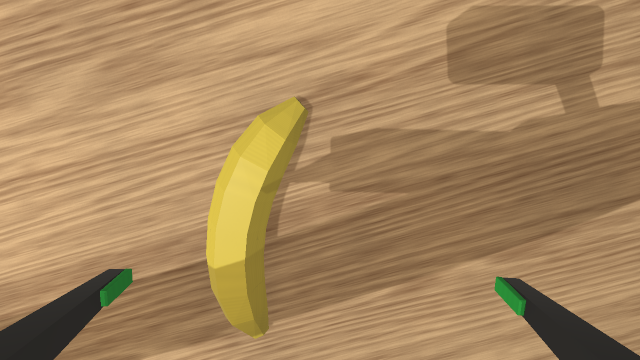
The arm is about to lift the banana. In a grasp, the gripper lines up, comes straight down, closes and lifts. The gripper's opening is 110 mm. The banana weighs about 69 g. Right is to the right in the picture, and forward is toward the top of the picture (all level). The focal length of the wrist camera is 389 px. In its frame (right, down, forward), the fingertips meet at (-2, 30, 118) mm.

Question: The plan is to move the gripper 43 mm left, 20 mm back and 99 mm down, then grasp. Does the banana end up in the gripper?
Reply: Yes.
